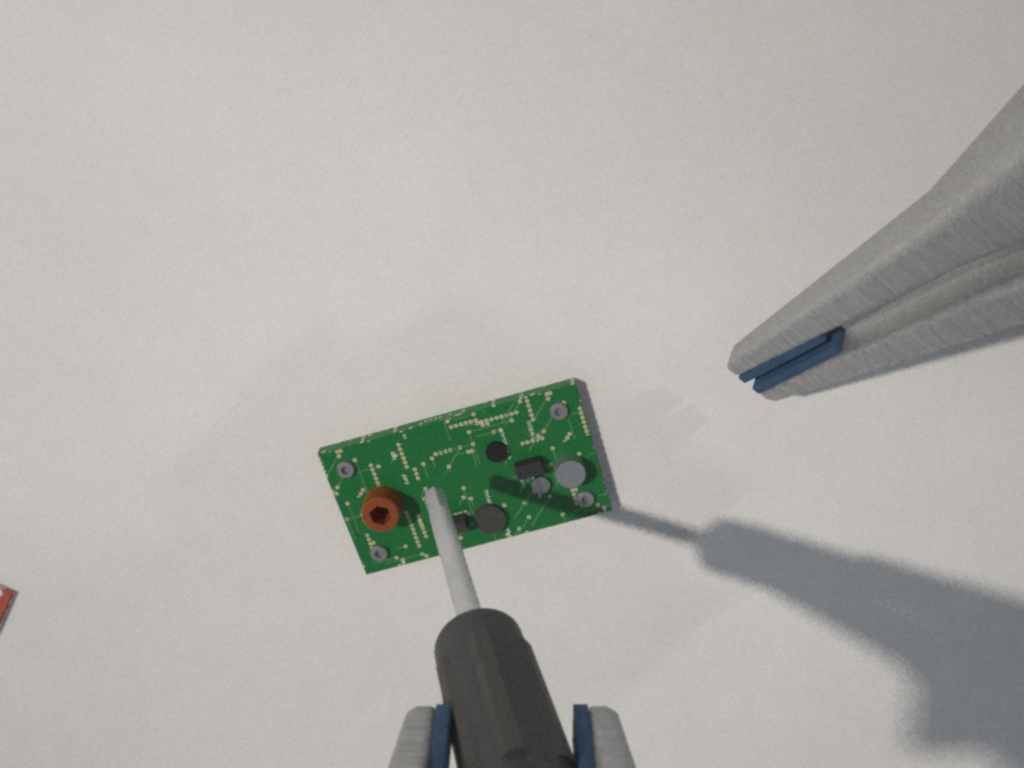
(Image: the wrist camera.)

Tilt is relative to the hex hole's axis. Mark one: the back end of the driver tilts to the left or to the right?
right
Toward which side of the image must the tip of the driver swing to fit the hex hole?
Right
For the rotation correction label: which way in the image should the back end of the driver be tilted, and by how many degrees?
Left, 11°
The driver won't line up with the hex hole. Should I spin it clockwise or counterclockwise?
Spin it 17° counterclockwise.
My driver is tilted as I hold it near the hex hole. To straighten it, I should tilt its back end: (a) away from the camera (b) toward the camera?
a
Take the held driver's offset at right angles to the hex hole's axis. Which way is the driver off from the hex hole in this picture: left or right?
right
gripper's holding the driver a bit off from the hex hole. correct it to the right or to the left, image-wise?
to the left
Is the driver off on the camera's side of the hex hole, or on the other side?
the camera's side
